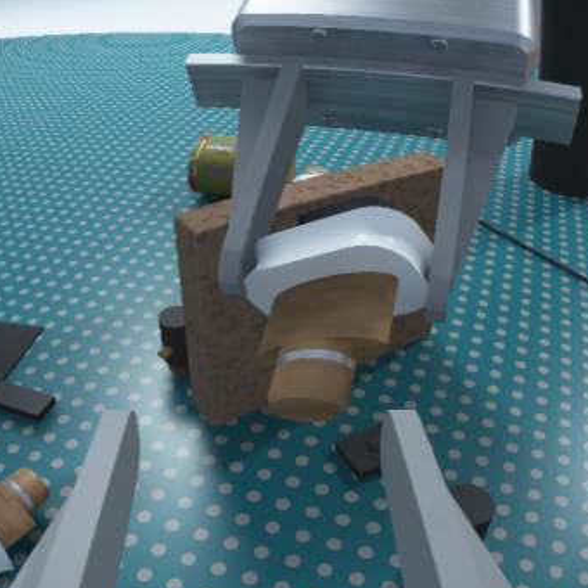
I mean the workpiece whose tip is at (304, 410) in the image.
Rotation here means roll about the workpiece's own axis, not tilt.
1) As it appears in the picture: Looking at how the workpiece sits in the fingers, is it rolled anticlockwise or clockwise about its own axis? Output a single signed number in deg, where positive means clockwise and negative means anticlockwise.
-31
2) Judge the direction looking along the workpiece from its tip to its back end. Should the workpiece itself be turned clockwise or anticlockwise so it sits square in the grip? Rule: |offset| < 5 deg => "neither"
Clockwise
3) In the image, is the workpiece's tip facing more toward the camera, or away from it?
Toward
